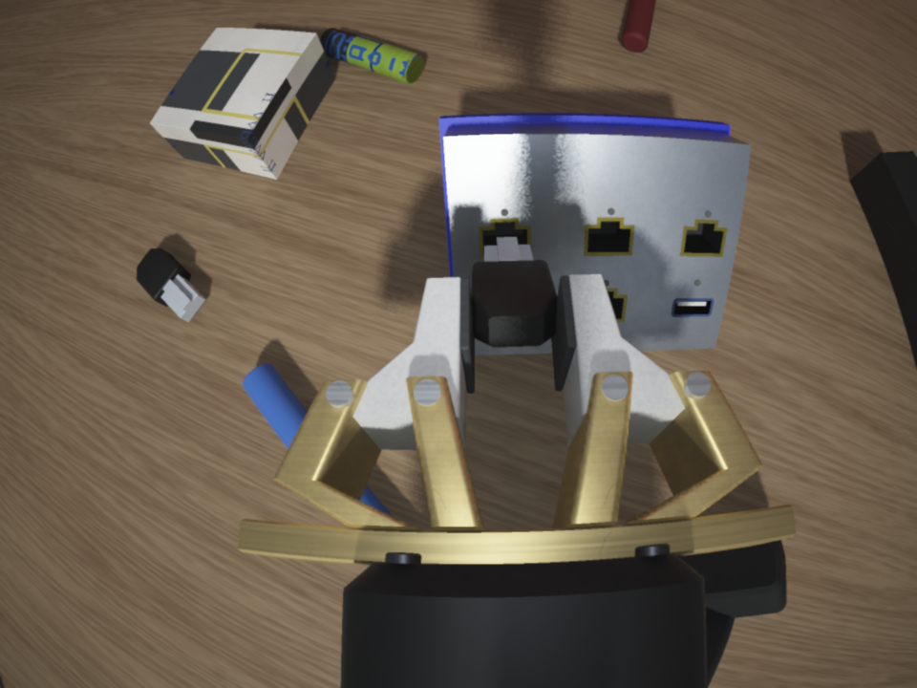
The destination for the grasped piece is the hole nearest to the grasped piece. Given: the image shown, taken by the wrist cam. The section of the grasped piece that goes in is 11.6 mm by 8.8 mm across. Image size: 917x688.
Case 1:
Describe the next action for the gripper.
It's lined up and straight, so slide it straight in.
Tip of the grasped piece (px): [507, 256]
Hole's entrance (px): [505, 241]
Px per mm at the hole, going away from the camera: 3.4
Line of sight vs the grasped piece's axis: 23.4 degrees
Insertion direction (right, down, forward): [0.04, -0.54, 0.84]
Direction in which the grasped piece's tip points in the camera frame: [0.03, -0.55, 0.84]
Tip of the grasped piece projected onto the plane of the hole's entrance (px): [505, 242]
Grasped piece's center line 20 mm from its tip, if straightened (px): [511, 291]
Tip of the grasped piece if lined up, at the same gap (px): [506, 256]
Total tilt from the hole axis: 0.4 degrees
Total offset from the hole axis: 0 mm
